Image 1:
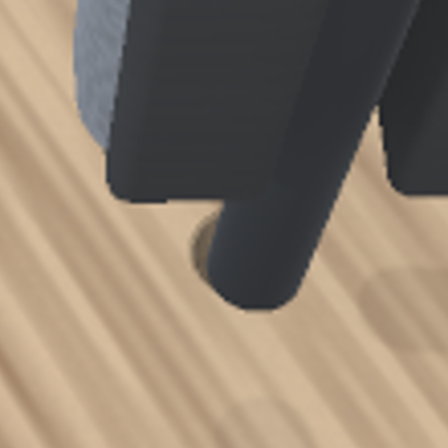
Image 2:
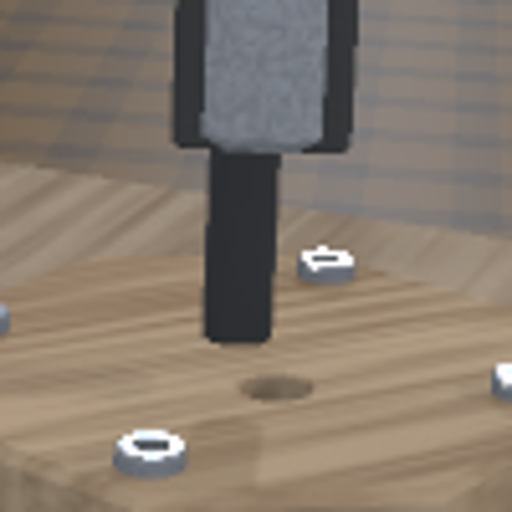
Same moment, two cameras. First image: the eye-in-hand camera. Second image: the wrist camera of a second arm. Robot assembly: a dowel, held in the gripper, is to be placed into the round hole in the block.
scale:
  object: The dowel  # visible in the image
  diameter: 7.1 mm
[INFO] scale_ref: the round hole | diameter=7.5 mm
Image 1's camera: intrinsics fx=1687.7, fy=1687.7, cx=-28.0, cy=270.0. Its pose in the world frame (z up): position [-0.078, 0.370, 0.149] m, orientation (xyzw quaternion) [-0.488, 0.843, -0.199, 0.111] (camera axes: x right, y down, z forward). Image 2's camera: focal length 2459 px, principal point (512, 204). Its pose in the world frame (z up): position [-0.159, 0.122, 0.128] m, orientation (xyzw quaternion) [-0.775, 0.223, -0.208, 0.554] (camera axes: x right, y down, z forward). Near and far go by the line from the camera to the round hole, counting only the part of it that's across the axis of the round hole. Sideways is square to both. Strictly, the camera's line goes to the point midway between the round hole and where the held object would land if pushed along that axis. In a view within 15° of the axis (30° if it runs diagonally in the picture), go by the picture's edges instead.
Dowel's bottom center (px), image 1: (254, 268)
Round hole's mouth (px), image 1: (242, 253)
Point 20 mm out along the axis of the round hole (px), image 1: (288, 116)
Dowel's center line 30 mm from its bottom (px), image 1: (337, 33)
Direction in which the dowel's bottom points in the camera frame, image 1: [-0.01, 0.44, 0.90]
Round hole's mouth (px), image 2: (274, 386)
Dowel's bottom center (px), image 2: (237, 333)
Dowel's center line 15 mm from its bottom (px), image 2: (243, 192)
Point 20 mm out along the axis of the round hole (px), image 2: (283, 199)
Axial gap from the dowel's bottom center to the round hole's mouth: 5.5 mm
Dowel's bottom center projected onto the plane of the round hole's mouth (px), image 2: (234, 384)
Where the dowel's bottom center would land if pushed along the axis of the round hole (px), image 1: (243, 300)
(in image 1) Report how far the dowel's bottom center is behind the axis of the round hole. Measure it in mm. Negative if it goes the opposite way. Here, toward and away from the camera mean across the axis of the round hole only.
-3.8
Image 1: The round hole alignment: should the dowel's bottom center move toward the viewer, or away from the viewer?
Away
